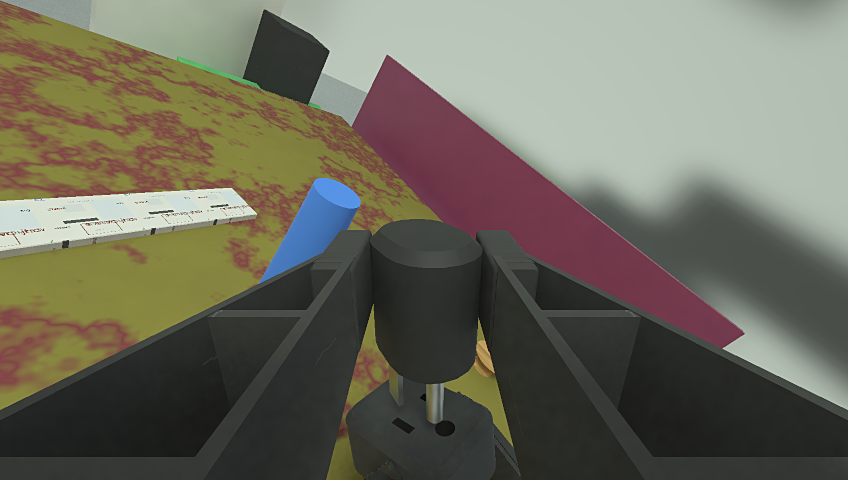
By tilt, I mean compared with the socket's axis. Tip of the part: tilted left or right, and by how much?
Left by 5°

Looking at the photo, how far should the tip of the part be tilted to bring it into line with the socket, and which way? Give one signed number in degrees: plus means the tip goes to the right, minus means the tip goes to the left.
5°

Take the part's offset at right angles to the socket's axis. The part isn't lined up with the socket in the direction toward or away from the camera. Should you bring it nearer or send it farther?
Farther

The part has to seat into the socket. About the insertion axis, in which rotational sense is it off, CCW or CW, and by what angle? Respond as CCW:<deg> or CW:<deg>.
CW:19

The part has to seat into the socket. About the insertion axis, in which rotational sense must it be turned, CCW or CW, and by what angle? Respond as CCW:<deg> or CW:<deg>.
CCW:19

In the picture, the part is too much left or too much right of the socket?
Too much left

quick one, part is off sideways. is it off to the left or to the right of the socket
to the left

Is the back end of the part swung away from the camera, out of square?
No

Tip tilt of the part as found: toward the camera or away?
As found, the tip is tilted 7° away from the camera.
